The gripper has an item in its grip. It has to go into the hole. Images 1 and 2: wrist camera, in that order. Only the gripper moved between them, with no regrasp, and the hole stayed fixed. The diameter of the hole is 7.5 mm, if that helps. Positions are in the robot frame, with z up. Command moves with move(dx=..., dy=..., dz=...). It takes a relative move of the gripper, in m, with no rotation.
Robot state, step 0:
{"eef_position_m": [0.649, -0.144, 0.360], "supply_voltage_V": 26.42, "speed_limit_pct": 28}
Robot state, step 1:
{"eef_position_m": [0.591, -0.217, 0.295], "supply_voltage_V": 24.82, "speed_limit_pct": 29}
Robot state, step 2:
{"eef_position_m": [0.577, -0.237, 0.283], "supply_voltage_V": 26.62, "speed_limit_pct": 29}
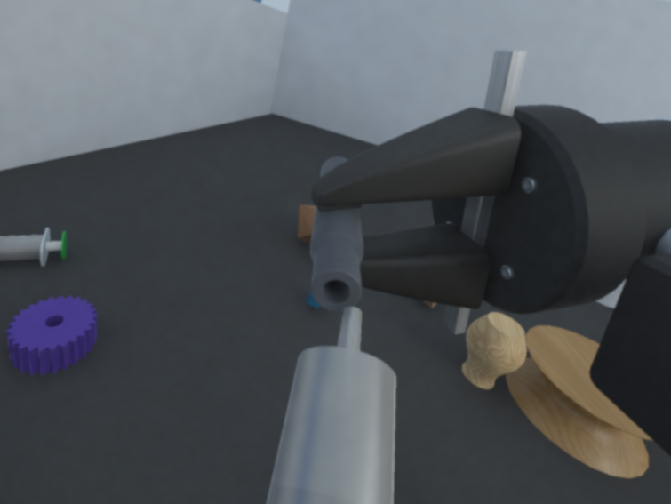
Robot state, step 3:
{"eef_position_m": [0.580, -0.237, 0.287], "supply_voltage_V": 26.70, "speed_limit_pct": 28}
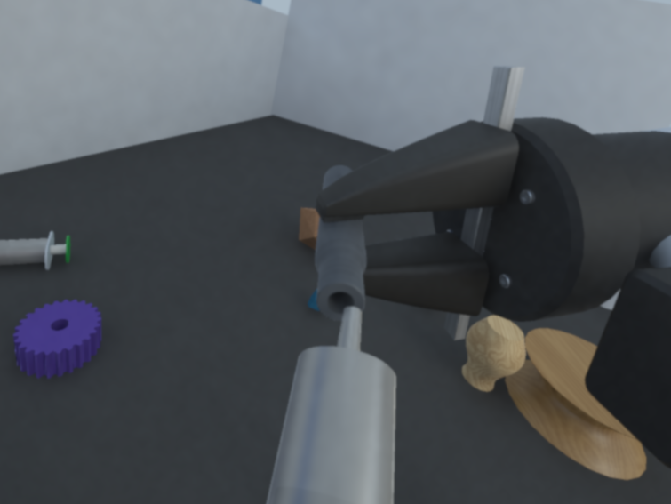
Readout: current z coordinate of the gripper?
0.287 m
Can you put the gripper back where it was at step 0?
move(dx=0.069, dy=0.093, dz=0.073)
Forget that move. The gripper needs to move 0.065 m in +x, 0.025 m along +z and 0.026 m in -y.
move(dx=0.065, dy=-0.026, dz=0.025)
